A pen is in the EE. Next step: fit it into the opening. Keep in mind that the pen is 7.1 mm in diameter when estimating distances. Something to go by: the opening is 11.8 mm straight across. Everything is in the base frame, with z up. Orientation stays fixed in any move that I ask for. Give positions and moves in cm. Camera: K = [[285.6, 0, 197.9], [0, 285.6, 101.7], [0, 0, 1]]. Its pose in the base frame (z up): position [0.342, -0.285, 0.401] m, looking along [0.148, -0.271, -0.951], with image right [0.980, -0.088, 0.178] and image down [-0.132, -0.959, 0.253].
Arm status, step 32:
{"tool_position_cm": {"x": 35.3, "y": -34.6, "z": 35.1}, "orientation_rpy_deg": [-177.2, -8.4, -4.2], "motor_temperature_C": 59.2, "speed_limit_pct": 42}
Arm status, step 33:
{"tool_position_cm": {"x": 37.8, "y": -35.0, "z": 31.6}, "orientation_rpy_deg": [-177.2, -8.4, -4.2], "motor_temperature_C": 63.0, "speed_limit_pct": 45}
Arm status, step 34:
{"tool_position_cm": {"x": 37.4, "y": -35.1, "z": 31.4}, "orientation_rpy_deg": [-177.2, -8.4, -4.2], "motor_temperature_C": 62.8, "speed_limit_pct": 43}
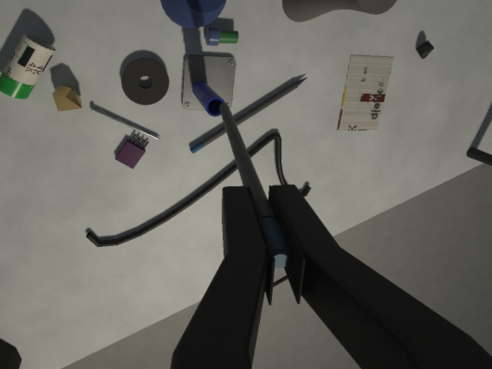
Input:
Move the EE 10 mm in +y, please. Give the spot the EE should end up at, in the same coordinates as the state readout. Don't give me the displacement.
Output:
{"x": 37.4, "y": -34.1, "z": 31.4}

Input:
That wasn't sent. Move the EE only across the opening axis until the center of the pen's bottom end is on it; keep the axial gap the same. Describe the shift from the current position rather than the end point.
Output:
{"x": -0.4, "y": -0.4, "z": 0.0}

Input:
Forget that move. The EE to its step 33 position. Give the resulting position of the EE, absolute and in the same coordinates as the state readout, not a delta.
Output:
{"x": 37.8, "y": -35.0, "z": 31.6}
